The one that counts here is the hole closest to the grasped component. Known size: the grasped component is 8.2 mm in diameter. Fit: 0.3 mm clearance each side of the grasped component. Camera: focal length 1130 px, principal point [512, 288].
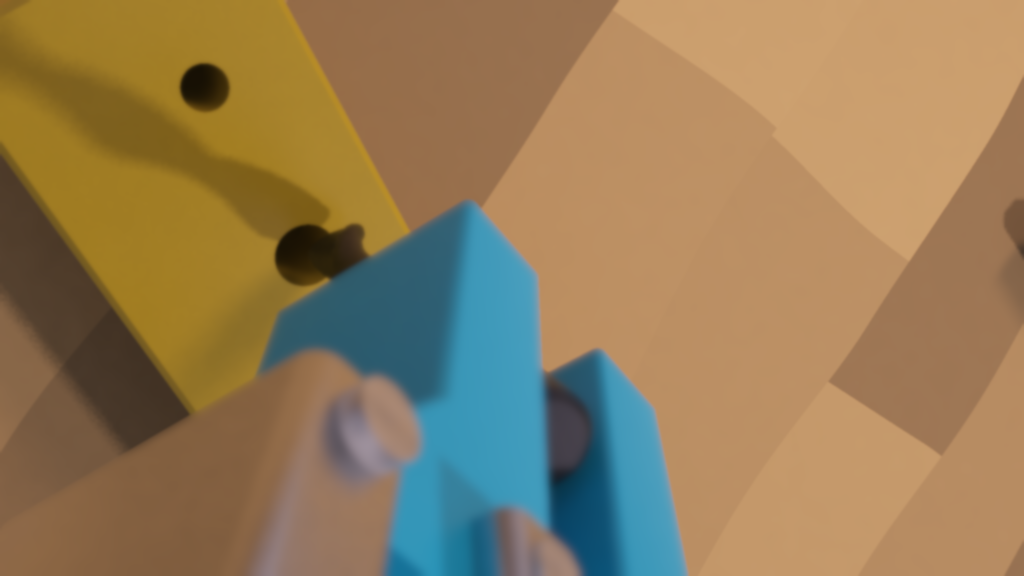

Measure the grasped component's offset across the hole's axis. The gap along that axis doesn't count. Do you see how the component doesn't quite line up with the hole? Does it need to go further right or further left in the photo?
It needs to go further left.
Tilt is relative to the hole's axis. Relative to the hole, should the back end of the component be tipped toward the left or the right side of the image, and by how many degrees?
Toward the right side, 4 degrees
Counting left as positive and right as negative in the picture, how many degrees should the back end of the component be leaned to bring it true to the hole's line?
-4°
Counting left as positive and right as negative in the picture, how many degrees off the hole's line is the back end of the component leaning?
4°
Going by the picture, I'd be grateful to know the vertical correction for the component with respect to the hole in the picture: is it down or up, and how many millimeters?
Down, 2.3 mm
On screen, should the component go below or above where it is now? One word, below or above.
below
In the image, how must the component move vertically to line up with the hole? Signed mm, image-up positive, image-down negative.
-2.3 mm
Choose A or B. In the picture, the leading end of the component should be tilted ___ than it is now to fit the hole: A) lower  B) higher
B
